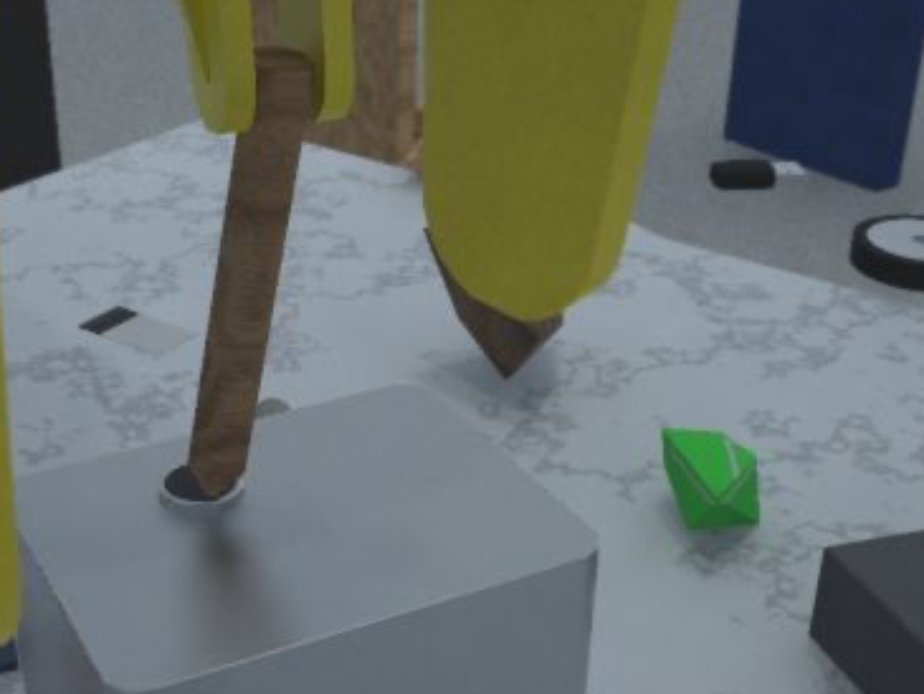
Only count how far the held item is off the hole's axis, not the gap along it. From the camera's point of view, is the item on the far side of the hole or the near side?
The near side
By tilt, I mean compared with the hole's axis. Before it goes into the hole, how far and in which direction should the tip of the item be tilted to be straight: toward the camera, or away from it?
5° toward the camera
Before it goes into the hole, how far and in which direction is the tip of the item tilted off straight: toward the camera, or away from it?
5° away from the camera
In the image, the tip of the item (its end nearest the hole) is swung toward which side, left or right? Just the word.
left
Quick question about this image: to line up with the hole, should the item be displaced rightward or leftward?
It should be displaced leftward.
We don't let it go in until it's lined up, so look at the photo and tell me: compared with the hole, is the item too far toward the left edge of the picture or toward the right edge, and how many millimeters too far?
Toward the right edge, 2 mm
